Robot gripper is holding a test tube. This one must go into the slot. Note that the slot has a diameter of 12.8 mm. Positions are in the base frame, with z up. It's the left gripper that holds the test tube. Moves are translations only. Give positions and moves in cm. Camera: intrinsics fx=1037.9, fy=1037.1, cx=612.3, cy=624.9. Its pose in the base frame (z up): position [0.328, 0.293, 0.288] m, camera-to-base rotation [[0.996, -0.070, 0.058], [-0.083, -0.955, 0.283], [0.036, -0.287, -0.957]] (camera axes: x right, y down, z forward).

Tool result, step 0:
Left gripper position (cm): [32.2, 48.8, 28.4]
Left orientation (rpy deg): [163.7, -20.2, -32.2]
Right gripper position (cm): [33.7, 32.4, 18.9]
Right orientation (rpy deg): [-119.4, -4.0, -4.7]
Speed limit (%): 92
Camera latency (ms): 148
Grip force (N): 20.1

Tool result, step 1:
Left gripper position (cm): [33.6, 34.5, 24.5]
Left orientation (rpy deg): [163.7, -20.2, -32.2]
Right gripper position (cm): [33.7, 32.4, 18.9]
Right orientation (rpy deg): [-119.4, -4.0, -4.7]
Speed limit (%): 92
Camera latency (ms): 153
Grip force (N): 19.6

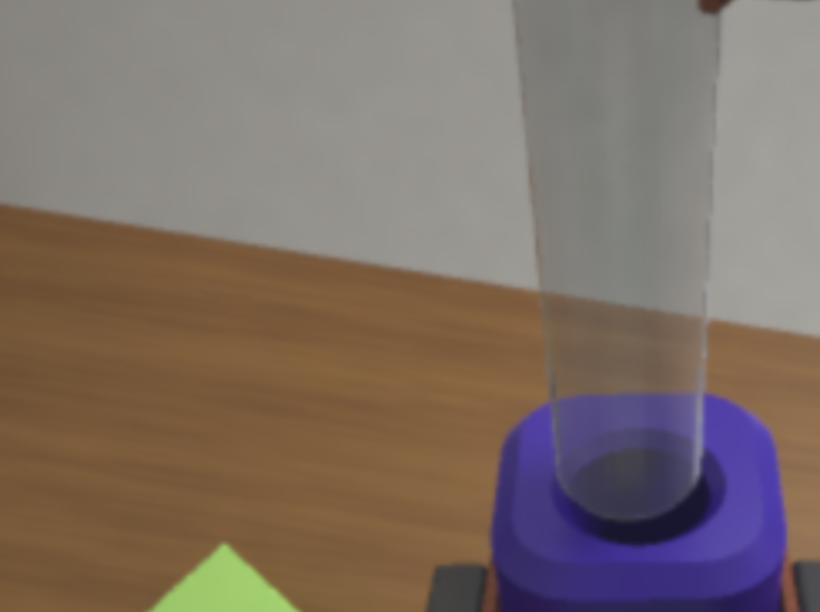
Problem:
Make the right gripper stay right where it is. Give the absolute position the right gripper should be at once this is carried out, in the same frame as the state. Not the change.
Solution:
[33.7, 32.4, 18.9]
